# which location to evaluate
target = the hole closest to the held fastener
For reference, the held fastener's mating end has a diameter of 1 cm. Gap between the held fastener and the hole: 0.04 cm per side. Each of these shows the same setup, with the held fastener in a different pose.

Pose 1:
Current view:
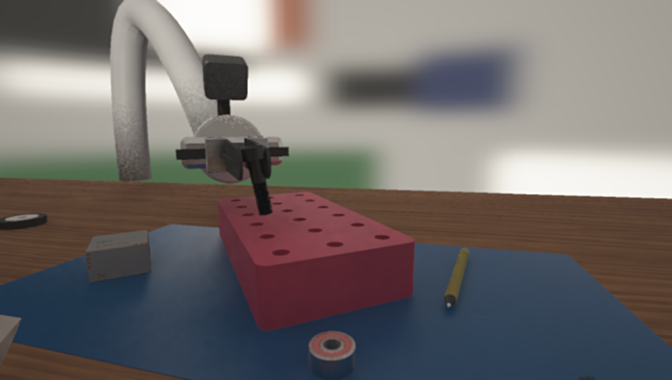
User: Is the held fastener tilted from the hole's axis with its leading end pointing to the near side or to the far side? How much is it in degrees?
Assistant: Far side, 1°

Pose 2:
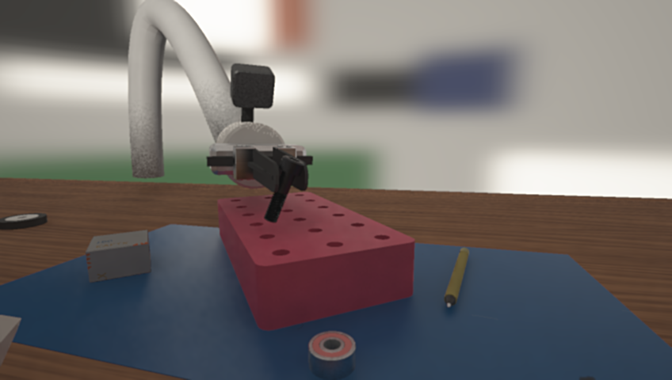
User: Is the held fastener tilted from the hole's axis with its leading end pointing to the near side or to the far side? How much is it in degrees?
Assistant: Far side, 6°

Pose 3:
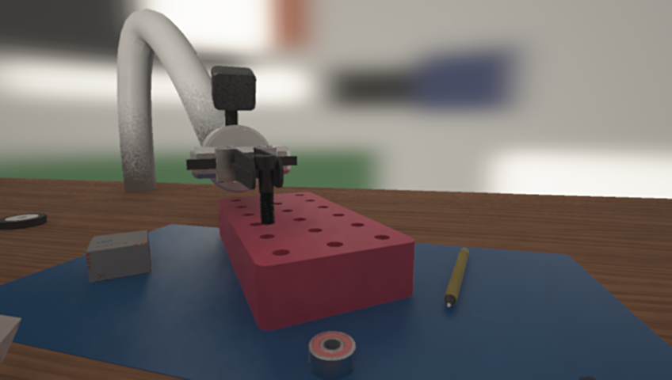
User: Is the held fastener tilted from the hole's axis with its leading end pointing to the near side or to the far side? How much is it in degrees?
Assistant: 0°

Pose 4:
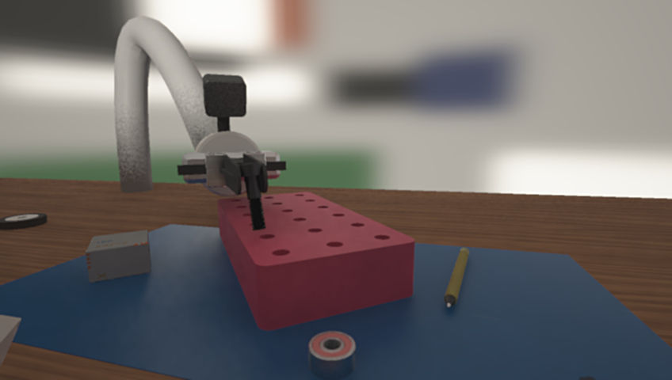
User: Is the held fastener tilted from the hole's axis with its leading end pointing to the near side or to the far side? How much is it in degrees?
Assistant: Near side, 7°

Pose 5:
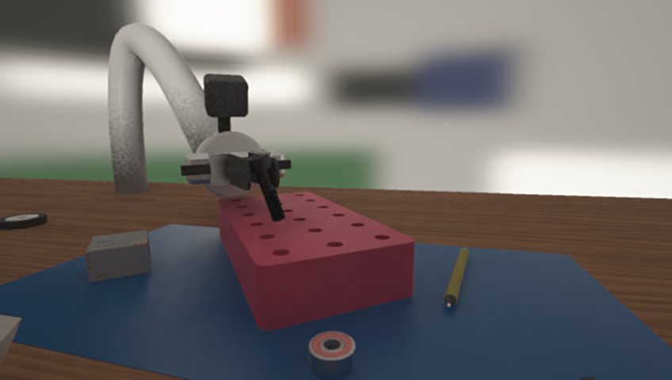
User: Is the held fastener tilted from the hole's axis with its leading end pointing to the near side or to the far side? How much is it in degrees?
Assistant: Far side, 4°

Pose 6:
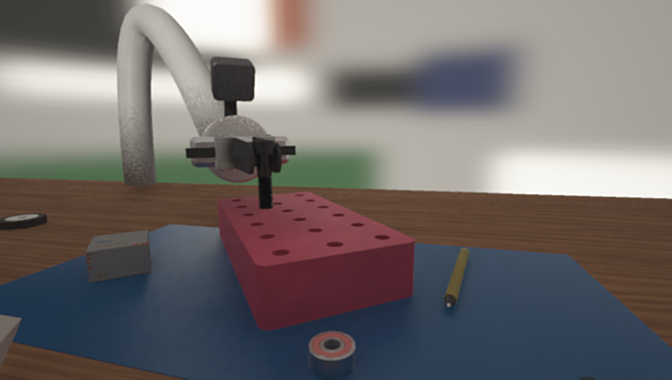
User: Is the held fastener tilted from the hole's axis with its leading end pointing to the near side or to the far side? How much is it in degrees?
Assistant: 0°

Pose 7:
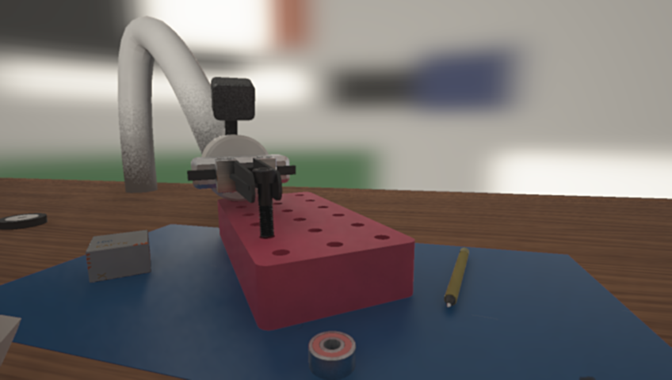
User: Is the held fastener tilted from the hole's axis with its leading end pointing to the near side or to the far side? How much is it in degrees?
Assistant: 0°

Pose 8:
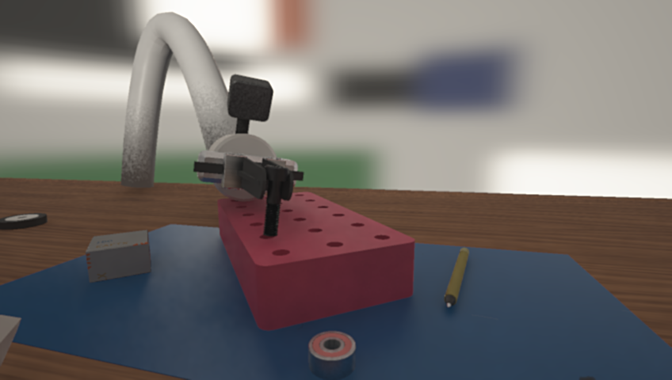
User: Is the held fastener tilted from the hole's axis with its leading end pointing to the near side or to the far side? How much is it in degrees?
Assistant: Near side, 2°
